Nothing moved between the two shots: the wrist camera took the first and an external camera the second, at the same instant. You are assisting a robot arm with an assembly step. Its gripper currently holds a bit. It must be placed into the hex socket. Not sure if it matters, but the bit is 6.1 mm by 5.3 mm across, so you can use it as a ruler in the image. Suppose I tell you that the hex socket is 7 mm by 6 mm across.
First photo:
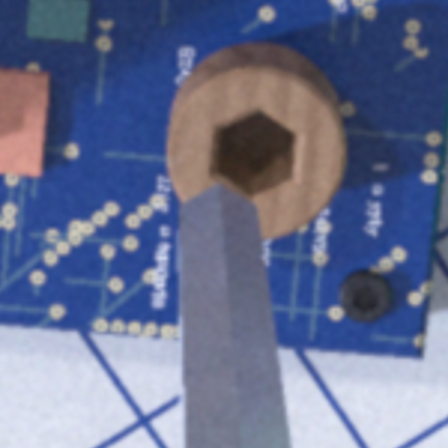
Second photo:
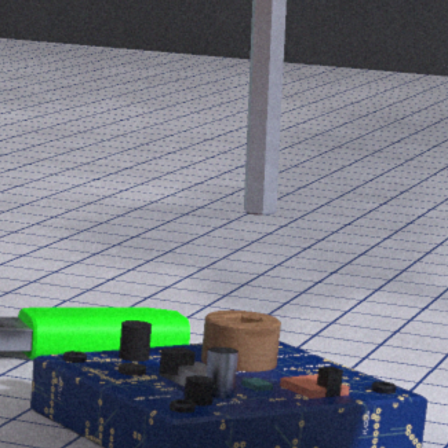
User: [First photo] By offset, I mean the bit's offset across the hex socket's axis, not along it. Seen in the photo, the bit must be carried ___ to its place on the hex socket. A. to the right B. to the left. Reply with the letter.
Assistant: A

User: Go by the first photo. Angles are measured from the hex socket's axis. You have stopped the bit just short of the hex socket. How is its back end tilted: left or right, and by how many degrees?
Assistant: Right, 2°

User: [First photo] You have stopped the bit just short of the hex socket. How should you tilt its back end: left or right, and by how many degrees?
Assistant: Left, 2°

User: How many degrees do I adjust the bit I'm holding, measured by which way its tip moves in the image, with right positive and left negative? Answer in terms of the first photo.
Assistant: 2°

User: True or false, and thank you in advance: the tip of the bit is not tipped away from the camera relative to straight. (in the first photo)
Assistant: False

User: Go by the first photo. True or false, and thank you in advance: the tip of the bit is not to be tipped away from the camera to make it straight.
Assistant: True

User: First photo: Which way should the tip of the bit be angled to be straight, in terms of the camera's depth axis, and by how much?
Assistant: Toward the camera, 2°

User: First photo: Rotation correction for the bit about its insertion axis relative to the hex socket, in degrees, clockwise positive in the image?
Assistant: +4

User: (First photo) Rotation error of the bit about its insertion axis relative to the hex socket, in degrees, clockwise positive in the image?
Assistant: -4

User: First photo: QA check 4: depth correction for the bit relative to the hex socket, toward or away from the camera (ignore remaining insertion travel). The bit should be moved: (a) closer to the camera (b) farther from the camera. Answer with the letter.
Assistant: b
